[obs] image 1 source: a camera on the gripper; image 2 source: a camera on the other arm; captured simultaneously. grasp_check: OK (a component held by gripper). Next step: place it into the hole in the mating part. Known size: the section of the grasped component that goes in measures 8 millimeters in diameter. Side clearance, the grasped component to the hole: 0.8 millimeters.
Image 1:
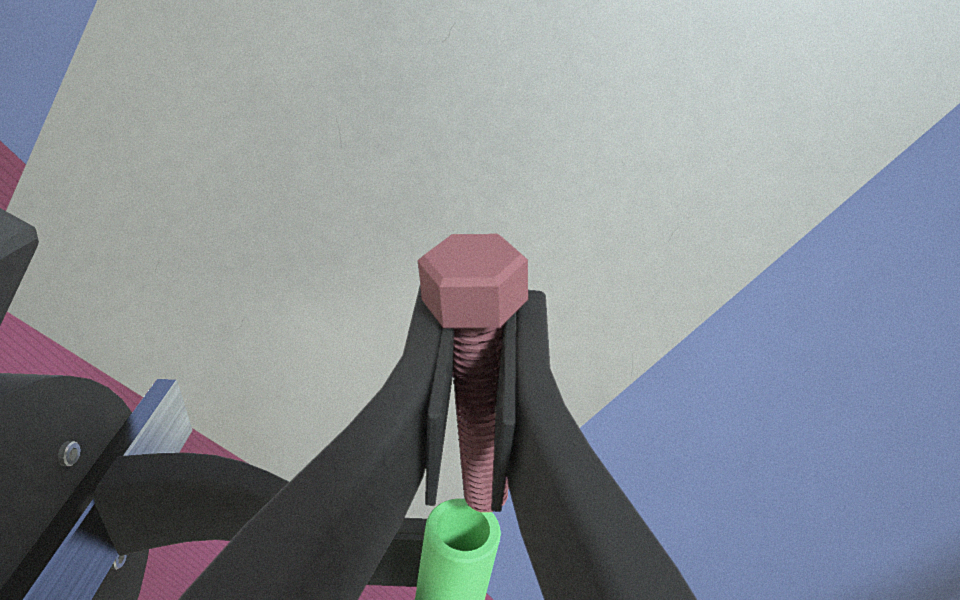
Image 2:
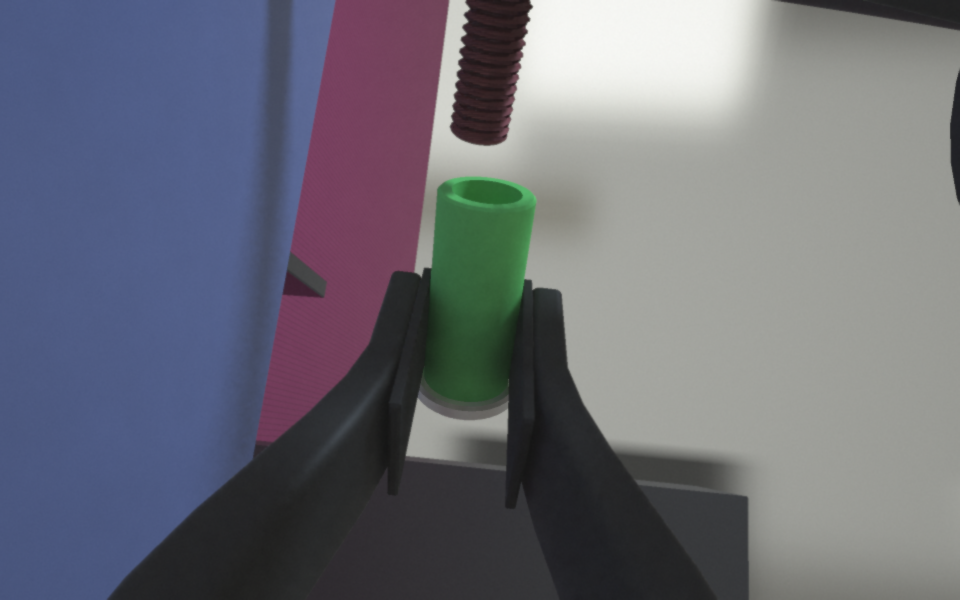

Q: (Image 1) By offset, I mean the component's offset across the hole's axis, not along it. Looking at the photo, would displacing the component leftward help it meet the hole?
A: Yes

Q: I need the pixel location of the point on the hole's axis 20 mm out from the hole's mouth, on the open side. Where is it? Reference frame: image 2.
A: (505, 30)

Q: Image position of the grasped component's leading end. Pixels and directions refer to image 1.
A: (486, 494)

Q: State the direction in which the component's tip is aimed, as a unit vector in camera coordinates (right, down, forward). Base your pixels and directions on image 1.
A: [0.04, 0.82, 0.58]

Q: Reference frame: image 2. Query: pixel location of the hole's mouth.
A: (487, 191)

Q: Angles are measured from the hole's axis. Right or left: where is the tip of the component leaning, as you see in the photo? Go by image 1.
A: right

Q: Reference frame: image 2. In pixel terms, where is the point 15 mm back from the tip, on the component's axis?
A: (497, 14)

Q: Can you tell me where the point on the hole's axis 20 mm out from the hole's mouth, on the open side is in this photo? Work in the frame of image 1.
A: (479, 447)

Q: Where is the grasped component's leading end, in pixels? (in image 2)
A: (478, 133)

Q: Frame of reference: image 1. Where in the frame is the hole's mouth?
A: (463, 527)

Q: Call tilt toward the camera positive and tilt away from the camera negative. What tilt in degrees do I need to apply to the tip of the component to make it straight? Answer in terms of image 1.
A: +5°

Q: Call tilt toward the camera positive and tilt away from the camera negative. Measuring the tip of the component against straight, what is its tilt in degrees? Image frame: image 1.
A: -5°

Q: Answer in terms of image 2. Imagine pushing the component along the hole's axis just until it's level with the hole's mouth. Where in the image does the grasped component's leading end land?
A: (473, 182)

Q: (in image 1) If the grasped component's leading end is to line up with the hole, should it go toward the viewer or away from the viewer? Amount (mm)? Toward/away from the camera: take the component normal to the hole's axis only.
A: Toward, 2.4 mm

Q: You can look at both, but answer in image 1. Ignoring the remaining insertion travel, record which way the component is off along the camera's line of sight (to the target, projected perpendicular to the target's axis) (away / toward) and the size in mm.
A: Away, 2.4 mm

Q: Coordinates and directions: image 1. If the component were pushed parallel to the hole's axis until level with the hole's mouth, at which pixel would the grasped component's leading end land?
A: (480, 519)
